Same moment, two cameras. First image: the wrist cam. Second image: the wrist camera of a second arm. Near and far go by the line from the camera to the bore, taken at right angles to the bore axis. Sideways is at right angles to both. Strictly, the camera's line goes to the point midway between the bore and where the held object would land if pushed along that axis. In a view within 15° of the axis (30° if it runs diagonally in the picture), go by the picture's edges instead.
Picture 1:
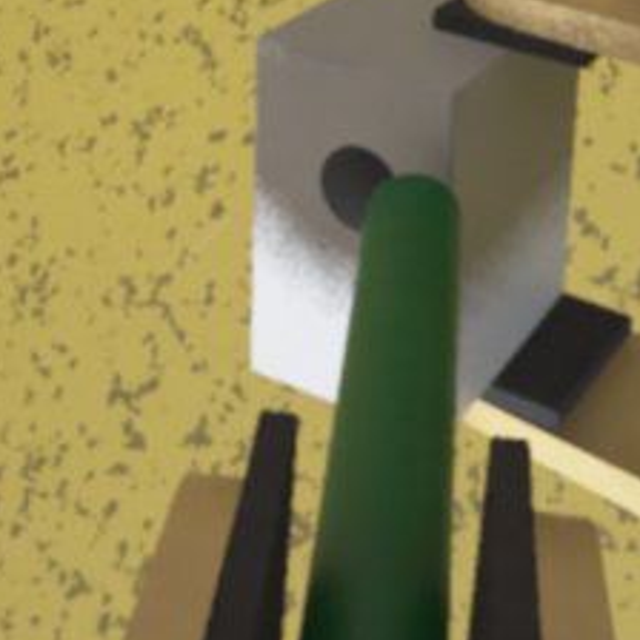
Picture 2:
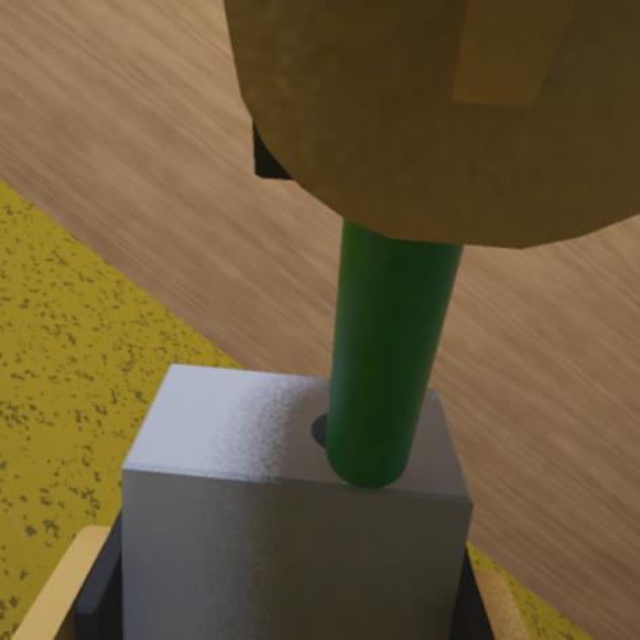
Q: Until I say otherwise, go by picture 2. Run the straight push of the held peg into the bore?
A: No. Swing the held peg's tail end 26° away from the camera, pivoting on its tip. Shift the held peg 2.2 mm left and 7.5 mm away from the camera. Then push it straight in.
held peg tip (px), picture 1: [413, 216]
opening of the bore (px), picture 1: [360, 190]
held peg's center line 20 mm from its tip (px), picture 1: [400, 357]
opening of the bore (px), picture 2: [348, 432]
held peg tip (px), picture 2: [366, 448]
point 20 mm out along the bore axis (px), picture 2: [366, 276]
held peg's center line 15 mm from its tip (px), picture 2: [380, 364]
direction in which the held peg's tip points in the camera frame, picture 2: [0.01, 0.73, 0.68]
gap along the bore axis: 3.6 mm
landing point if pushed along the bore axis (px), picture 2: [363, 477]
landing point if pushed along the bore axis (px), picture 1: [432, 200]
